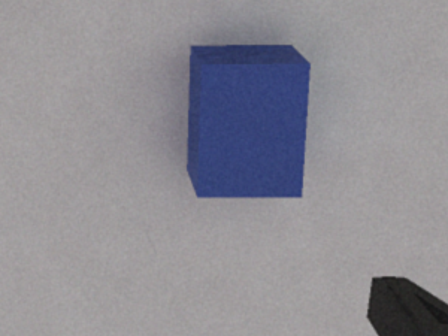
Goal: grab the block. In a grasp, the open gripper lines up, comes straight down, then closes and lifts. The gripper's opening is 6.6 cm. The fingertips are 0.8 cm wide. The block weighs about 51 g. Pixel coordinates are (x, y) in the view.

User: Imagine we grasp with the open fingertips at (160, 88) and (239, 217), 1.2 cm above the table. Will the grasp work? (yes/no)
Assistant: no
